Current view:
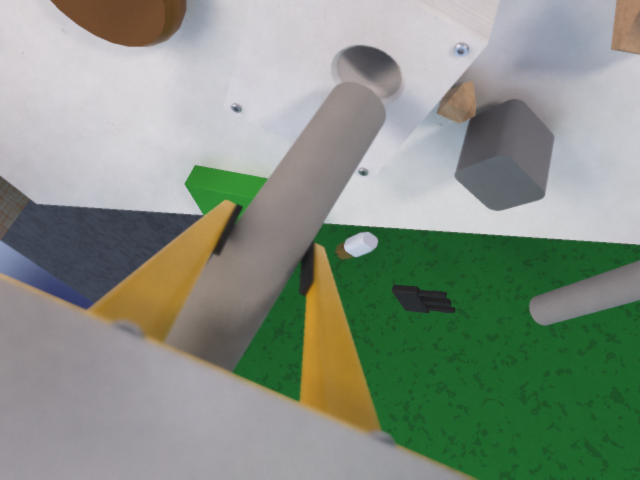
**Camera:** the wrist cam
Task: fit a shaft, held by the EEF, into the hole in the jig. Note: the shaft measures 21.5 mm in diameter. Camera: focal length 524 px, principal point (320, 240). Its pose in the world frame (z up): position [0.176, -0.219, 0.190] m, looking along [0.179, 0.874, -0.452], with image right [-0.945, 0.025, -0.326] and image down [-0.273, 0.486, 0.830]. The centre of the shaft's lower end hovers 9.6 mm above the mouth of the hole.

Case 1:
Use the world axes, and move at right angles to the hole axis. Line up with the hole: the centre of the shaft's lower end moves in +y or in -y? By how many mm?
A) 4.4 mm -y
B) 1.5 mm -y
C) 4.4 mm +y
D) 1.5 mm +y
A
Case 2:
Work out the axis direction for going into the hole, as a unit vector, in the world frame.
[0.00, 0.00, -1.00]
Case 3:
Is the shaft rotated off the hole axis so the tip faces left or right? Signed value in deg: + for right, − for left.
8
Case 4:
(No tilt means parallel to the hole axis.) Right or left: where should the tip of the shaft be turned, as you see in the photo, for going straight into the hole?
left
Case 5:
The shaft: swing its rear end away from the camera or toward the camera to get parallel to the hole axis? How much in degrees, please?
2 deg away
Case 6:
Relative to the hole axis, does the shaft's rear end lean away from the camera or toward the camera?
toward
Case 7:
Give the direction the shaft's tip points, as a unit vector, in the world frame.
[-0.13, 0.08, -0.99]
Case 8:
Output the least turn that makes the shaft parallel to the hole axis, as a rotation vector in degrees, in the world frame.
[-4, -8, 0]
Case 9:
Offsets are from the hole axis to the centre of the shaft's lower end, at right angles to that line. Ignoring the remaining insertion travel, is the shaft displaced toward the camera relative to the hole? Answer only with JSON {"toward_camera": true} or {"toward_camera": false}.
{"toward_camera": false}
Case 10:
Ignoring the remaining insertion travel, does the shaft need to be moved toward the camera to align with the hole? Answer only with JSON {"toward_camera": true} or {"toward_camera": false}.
{"toward_camera": true}
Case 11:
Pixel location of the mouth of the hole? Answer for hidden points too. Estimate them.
(367, 77)
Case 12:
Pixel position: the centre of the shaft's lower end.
(359, 105)
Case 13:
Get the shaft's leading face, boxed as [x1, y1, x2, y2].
[334, 83, 383, 126]
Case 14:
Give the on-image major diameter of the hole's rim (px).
68
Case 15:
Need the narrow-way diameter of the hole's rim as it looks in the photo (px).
50
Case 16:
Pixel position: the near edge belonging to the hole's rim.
(377, 52)
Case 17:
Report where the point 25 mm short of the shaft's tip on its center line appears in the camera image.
(327, 153)
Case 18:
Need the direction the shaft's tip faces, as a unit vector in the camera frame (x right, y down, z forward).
[0.45, -0.75, 0.49]
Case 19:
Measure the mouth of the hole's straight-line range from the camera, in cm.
19.3 cm
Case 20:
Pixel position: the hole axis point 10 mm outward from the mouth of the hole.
(359, 97)
